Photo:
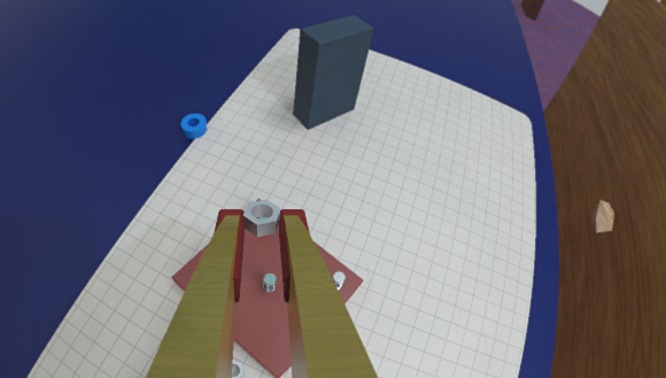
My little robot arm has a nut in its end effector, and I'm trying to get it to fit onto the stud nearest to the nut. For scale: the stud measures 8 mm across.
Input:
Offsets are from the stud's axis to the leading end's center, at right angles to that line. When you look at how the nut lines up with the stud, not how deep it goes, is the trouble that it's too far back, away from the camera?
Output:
No
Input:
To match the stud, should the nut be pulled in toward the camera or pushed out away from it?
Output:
Pushed out
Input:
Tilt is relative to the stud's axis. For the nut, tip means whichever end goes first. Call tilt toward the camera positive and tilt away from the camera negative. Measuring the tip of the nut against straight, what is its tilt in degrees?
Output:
+17°
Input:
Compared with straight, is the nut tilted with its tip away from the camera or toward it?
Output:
It's tilted with its tip toward the camera.
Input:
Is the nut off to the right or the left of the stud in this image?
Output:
The left
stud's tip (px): (270, 278)
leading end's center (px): (261, 224)
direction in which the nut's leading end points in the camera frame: [-0.01, 0.78, 0.63]
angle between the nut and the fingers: 76°
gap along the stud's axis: 88.5 mm
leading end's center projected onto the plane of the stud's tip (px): (261, 292)
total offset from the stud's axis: 10.4 mm
